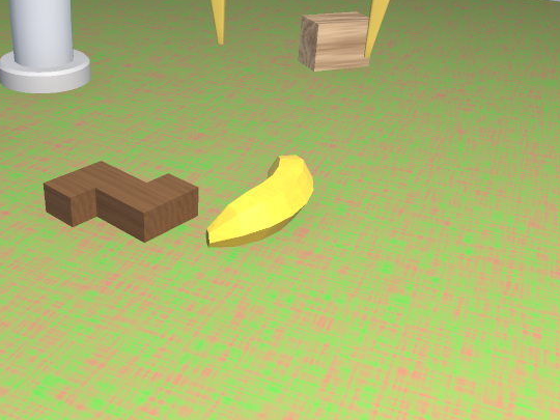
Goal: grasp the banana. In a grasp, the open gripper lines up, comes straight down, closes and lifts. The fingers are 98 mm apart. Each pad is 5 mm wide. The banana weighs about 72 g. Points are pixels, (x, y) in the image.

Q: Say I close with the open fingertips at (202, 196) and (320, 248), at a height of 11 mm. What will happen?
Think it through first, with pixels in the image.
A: Way in: clear.
The fingers overlap it by 18 mm from their tips.
Width at the pads: 32 mm
Once gripped, the pads press on it head-on.
Weight: about 72 g
Center of mass: (274, 196), 31 mm horizontally from the middle of where it's gripped
The pads can hold that.
Answer: It's held firmly, and lifts cleanly.
